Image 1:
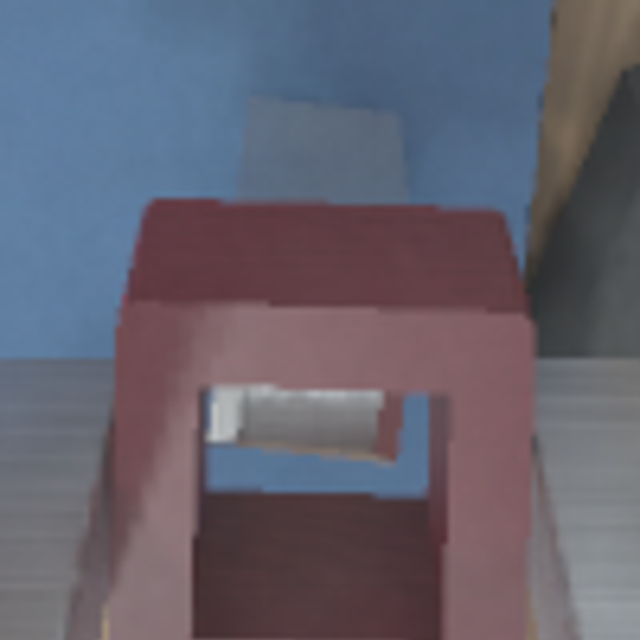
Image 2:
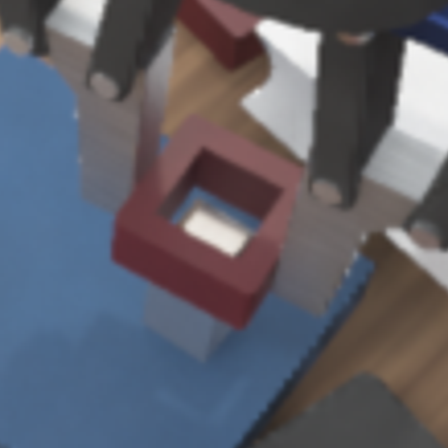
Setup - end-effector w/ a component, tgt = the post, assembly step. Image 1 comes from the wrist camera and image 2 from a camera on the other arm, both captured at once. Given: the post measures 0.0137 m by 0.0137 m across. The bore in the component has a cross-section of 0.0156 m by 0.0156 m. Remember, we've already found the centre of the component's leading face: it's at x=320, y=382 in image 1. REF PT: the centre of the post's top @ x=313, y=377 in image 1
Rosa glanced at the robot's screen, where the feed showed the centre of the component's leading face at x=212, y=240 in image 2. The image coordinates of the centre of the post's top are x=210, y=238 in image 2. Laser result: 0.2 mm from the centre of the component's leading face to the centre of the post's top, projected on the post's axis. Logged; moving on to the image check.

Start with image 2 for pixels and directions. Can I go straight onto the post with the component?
No. Turn the component 5 deg clockwise, as seen from its rear end. Then slide it straight on.
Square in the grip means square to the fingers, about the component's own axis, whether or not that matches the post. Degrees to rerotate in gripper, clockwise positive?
-2°
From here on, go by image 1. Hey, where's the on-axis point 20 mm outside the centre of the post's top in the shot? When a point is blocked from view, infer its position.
x=312, y=605
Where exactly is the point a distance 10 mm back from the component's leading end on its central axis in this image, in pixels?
x=320, y=485
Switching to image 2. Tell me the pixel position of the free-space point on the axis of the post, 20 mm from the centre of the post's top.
x=223, y=174
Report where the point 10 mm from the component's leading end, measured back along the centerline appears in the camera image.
x=218, y=209
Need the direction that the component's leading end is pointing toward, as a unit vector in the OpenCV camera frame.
[-0.02, 0.50, 0.87]
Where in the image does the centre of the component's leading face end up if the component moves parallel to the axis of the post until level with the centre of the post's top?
x=212, y=241
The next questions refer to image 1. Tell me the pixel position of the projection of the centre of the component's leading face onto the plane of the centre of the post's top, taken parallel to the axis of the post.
x=320, y=380
